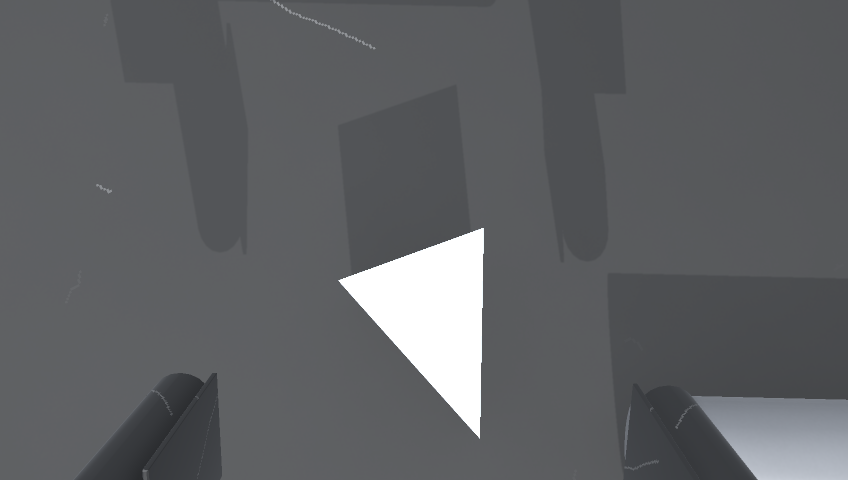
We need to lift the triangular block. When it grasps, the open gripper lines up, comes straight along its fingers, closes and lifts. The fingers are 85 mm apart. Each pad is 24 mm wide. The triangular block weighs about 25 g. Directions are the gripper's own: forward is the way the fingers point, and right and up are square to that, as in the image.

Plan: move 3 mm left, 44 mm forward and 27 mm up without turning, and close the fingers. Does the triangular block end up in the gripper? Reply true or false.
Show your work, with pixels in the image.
Open fingertips: [253, 247] and [579, 255]
Their height above the table: 16 mm
Way in: clear.
The fingers overlap it by 28 mm from their tips.
Width at the pads: 32 mm
Once gripped, the pads press on it head-on.
Weight: about 25 g
Center of mass: [432, 319]
The pads can hold that.
Answer: true
